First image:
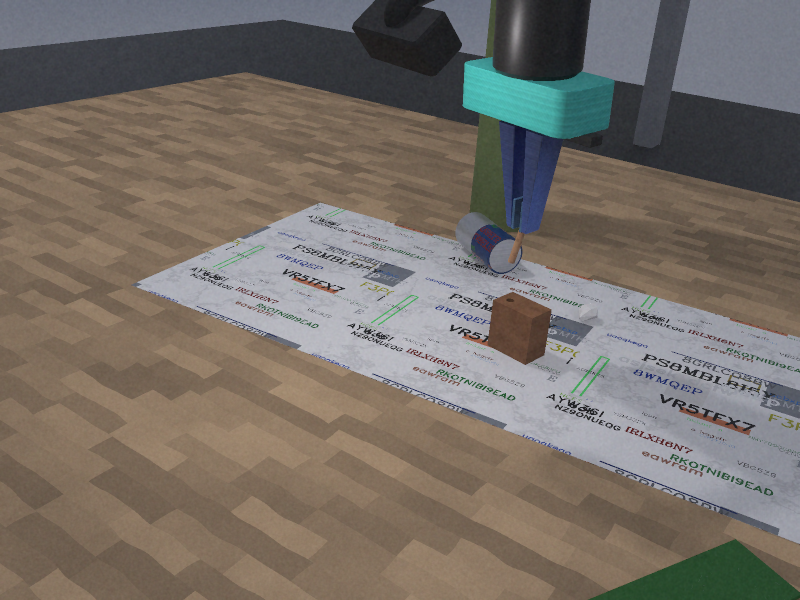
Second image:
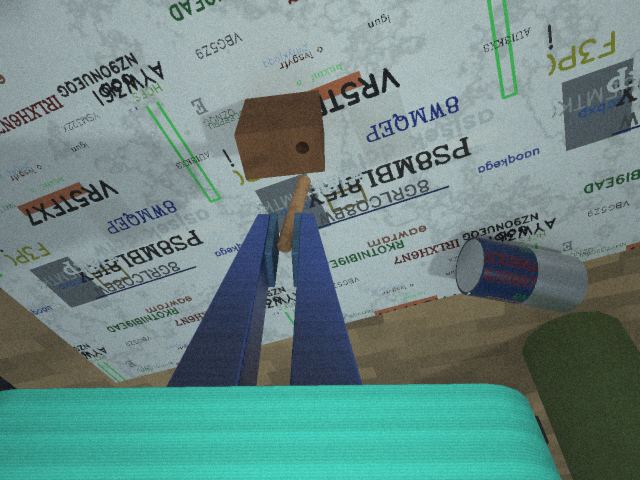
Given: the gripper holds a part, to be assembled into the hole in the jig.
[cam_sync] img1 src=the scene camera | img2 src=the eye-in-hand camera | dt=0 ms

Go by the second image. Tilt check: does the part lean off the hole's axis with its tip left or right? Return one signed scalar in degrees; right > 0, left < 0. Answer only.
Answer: 9

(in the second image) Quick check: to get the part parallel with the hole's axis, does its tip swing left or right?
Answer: Left

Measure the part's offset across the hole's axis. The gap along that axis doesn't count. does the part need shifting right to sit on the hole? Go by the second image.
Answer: no

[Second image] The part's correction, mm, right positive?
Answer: -1.4 mm

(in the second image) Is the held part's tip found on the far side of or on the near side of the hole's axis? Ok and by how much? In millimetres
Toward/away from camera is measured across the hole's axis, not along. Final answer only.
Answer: Near side, 2.6 mm

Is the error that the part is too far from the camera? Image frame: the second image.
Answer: No

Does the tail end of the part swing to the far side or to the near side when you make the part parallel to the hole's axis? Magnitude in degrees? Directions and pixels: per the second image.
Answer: Near side, 6 degrees
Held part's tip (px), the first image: (511, 261)
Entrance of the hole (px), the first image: (510, 300)
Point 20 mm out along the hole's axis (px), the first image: (513, 273)
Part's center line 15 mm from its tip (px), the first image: (518, 242)
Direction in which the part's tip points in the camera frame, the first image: [-0.24, 0.83, 0.50]
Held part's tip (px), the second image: (304, 180)
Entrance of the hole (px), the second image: (302, 147)
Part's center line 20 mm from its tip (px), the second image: (292, 218)
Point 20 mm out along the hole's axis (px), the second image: (300, 173)
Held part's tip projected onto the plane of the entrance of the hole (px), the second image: (306, 142)
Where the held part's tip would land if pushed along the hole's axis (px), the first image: (506, 300)

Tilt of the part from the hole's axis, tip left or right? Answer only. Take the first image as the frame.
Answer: Left

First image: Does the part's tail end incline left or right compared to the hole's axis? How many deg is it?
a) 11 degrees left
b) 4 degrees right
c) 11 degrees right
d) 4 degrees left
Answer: c
